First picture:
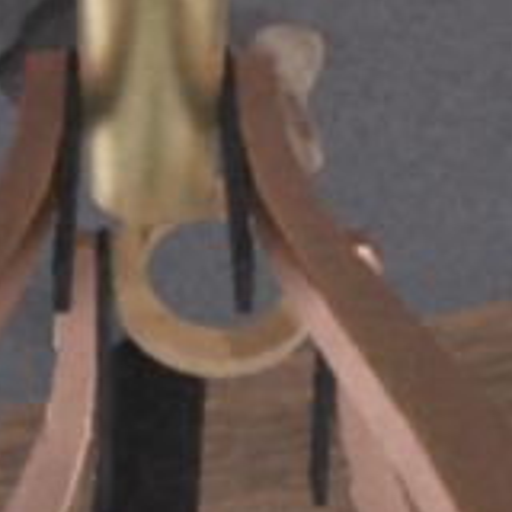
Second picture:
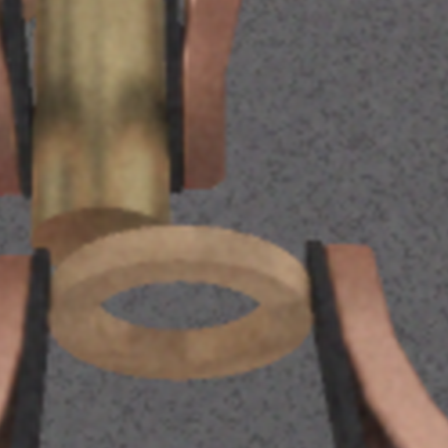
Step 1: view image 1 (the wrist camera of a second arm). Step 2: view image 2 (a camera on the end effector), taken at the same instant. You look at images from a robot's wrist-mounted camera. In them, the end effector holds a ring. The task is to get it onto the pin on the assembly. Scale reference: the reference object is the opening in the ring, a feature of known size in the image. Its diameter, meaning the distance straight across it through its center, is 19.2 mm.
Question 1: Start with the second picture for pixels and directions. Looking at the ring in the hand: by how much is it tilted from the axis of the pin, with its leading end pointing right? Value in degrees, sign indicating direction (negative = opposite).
1
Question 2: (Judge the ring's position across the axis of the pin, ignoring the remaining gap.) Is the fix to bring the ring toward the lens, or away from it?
Away from the lens, 8 mm.
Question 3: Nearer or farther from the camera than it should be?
nearer
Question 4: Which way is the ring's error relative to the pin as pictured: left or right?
Right
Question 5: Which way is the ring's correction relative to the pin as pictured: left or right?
Left
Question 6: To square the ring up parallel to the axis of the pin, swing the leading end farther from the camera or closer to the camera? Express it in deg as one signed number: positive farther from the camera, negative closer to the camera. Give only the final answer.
-2
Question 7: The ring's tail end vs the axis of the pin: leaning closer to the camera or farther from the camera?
closer
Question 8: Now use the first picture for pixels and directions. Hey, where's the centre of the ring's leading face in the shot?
(217, 263)
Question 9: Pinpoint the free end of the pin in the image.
(149, 170)
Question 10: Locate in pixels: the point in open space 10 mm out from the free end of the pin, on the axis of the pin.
(149, 211)
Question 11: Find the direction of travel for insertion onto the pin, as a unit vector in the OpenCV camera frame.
[0.00, -0.65, -0.76]
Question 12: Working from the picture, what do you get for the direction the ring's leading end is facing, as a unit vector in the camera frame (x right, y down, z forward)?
[0.03, -0.67, -0.74]
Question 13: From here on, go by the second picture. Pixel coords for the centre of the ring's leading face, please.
(179, 290)
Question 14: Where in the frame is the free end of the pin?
(101, 241)
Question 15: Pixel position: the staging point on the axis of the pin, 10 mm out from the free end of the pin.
(101, 320)
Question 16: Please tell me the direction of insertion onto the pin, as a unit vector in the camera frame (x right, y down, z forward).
[-0.01, -0.86, 0.51]
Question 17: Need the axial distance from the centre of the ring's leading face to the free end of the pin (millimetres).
10
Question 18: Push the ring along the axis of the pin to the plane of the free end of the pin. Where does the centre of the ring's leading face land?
(176, 207)
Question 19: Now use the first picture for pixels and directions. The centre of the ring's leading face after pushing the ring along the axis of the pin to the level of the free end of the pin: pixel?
(220, 222)
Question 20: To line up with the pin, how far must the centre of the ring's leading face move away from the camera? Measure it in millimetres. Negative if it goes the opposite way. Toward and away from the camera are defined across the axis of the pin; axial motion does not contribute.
7
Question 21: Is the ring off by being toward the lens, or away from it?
Toward the lens, 7 mm.
